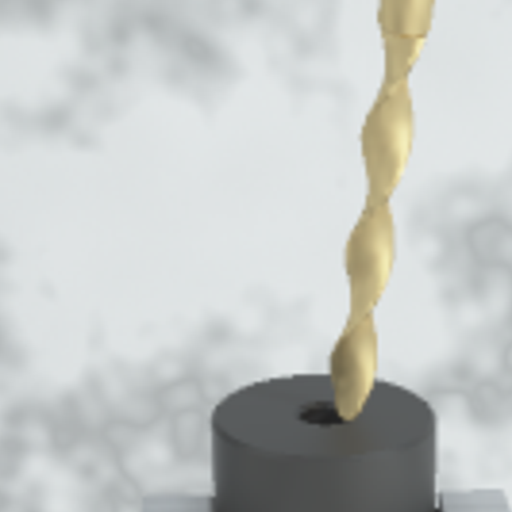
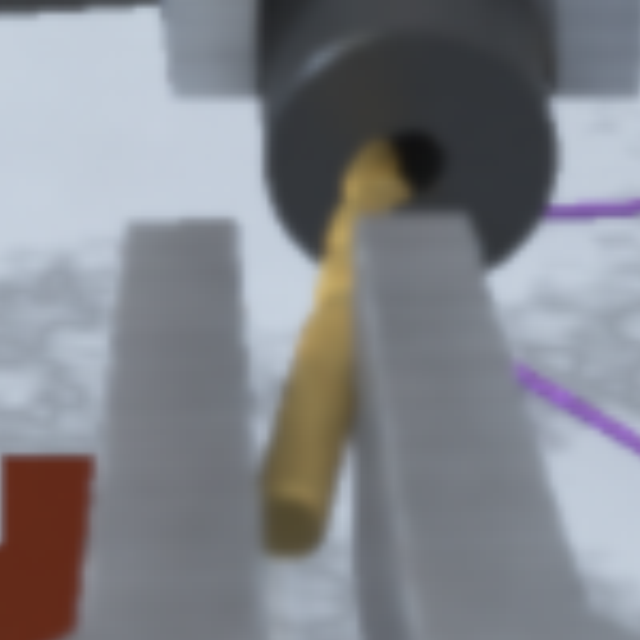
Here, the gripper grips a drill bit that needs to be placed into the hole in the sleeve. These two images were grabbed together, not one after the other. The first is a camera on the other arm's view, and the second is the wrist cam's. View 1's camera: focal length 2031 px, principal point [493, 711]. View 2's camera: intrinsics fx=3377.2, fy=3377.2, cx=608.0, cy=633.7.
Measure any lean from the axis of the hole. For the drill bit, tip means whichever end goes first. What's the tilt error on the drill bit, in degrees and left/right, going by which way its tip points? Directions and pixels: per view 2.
6° right
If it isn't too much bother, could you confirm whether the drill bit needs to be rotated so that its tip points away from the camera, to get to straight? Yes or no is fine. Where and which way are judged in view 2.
No
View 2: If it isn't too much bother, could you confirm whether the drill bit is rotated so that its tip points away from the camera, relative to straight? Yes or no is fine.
Yes
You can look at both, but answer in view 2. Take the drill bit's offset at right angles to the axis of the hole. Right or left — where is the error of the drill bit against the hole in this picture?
Left
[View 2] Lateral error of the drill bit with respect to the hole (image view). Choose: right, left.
Left
